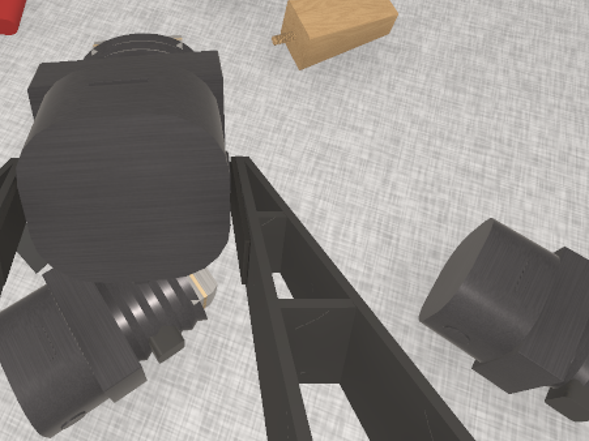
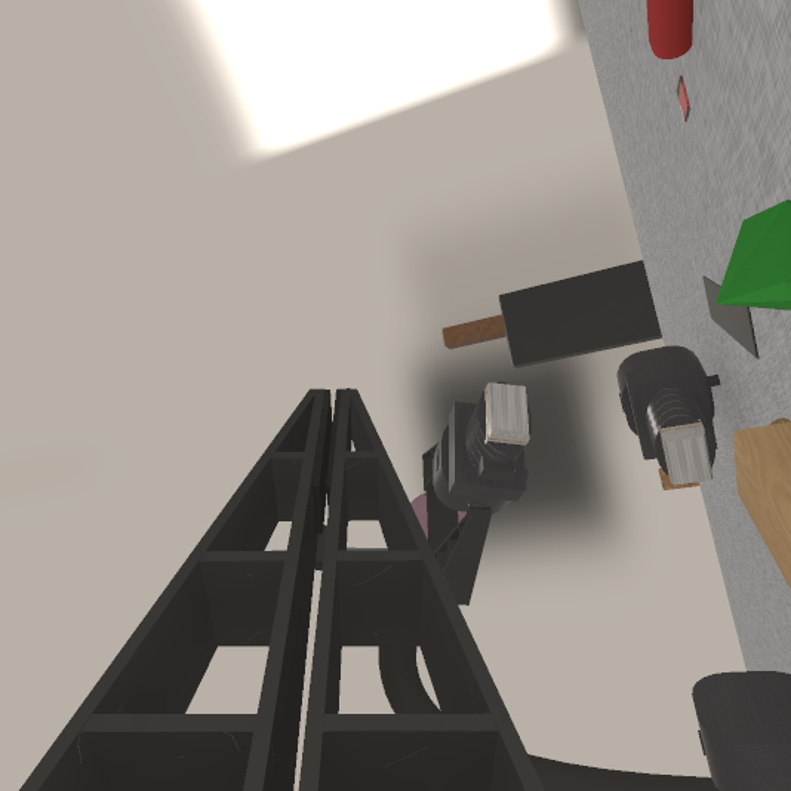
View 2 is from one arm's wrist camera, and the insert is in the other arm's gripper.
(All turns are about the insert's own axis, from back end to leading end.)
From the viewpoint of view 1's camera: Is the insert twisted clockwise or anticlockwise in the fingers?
Anticlockwise
